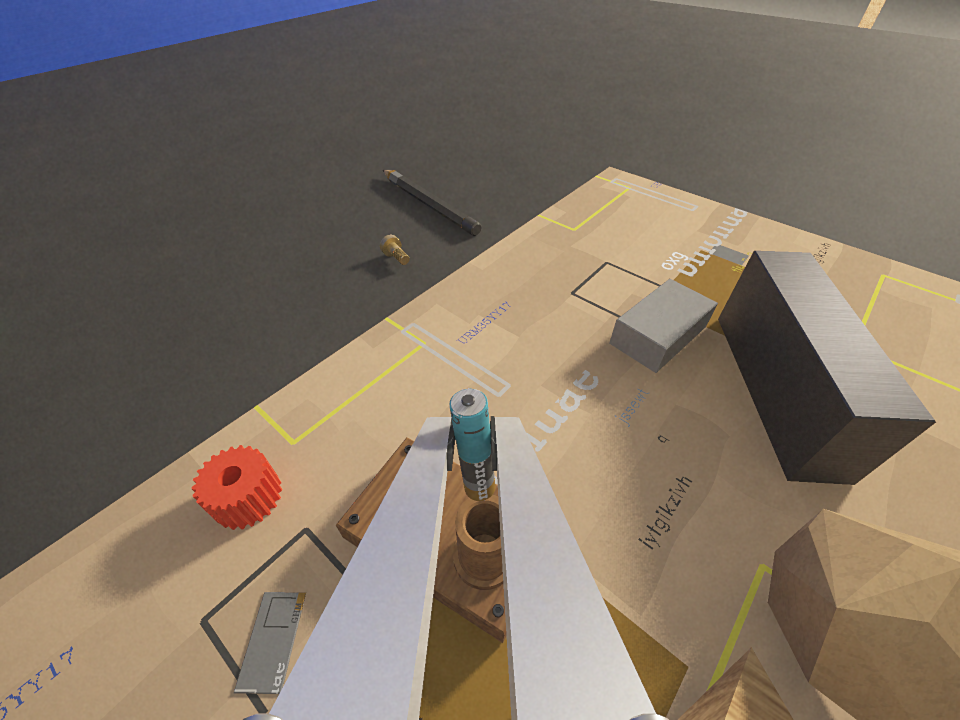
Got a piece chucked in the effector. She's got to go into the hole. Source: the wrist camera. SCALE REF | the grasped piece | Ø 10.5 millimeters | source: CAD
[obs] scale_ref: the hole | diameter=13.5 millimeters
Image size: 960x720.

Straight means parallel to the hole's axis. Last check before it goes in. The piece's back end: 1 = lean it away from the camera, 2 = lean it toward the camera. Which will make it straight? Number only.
2
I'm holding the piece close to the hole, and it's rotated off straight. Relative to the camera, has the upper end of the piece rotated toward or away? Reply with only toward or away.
away
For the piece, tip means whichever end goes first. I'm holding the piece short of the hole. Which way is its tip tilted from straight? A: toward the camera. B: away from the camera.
A
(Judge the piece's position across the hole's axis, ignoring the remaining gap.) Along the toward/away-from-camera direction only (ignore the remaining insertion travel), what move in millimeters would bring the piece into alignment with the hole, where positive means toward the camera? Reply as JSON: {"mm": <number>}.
{"mm": 9}
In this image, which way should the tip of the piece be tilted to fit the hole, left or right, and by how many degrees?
Left, 4.2 degrees
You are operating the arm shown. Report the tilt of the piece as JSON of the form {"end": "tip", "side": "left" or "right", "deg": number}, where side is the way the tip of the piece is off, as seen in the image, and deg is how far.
{"end": "tip", "side": "right", "deg": 4.2}
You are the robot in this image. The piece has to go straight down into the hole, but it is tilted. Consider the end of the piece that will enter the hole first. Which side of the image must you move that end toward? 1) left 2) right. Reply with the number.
1
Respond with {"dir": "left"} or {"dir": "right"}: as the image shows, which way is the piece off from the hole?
{"dir": "left"}
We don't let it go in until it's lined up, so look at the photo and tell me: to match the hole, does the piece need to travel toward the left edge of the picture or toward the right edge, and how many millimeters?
Toward the right edge, 2 mm
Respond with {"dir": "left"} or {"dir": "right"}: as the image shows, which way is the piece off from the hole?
{"dir": "left"}
